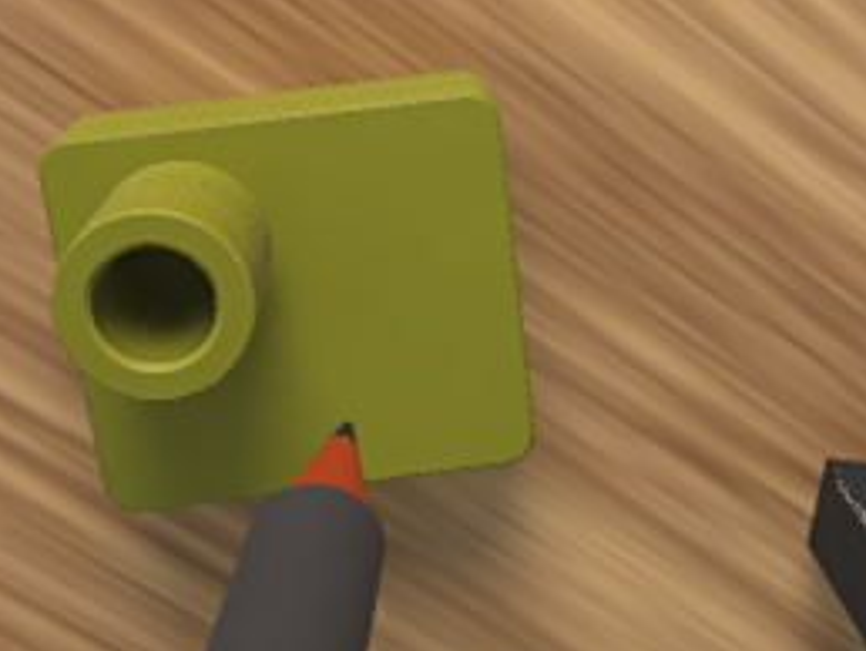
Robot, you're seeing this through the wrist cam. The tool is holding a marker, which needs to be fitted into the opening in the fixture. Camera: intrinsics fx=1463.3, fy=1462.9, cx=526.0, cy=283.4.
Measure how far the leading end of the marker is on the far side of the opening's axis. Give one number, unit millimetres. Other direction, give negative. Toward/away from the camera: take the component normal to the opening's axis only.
7.8

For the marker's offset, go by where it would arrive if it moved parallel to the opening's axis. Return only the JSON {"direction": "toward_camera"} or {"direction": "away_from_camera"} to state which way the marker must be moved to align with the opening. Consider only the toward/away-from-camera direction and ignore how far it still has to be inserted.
{"direction": "toward_camera"}

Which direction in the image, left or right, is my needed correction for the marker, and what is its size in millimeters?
Left, 30.8 mm

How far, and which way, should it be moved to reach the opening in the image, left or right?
30.8 mm left

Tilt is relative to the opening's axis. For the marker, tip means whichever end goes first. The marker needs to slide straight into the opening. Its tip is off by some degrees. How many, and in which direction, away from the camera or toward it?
6 degrees, toward the camera.

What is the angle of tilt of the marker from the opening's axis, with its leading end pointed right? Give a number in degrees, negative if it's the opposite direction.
4

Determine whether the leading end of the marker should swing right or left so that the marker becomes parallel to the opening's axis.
left
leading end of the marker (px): (347, 425)
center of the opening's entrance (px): (153, 308)
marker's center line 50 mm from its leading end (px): (294, 629)
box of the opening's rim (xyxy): [89, 248, 216, 366]
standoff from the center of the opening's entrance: 7.3 mm
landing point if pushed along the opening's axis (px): (348, 407)
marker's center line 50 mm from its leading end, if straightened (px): (335, 598)
